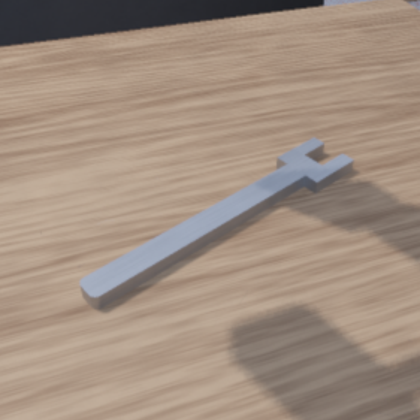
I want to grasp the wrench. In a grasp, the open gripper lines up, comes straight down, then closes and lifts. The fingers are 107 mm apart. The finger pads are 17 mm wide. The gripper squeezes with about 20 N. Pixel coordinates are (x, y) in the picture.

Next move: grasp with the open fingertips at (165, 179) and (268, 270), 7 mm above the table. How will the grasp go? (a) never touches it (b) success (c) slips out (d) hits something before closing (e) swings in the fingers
b
